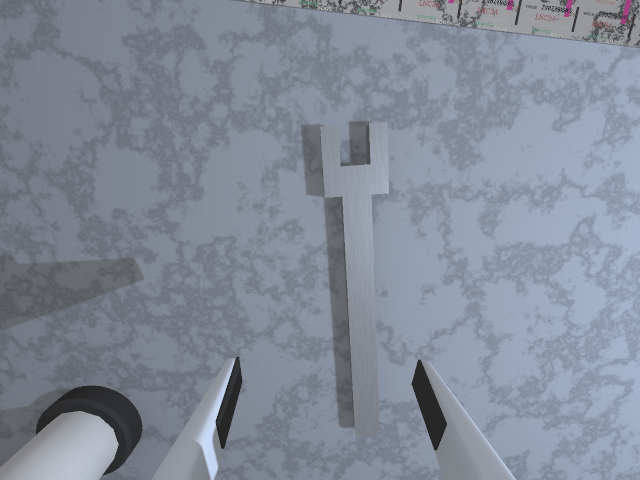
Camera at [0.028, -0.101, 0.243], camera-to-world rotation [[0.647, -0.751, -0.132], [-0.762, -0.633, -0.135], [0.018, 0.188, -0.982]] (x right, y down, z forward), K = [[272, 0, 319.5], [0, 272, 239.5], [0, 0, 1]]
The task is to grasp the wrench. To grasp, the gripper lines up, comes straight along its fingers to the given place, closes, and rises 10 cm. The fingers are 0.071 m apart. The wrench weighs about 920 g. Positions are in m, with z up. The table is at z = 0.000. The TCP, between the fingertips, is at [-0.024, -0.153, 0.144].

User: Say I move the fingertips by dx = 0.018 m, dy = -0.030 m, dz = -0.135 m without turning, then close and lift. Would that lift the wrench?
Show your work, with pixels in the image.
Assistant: Open fingertips: [319, 276] and [398, 278]
Their height above the table: 0.009 m
Way in: clear.
The fingers overlap it by 0.007 m from their tips.
Width at the pads: 0.025 m
Once gripped, the pads press on it about 5° from head-on.
Weight: about 920 g
Center of mass: [359, 280]
The pads can hold that.
Answer: Yes.

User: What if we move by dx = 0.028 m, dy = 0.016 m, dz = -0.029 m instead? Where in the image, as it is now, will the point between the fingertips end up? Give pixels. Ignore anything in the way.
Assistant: [337, 273]

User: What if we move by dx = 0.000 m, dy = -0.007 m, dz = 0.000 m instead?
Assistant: [341, 379]

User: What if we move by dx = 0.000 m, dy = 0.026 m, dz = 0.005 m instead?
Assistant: [277, 339]

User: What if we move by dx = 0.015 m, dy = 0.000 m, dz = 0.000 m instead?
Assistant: [353, 344]

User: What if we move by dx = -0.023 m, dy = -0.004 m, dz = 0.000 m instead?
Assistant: [301, 413]

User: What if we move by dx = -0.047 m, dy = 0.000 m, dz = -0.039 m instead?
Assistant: [271, 382]

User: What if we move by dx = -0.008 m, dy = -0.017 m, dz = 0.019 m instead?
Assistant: [352, 449]
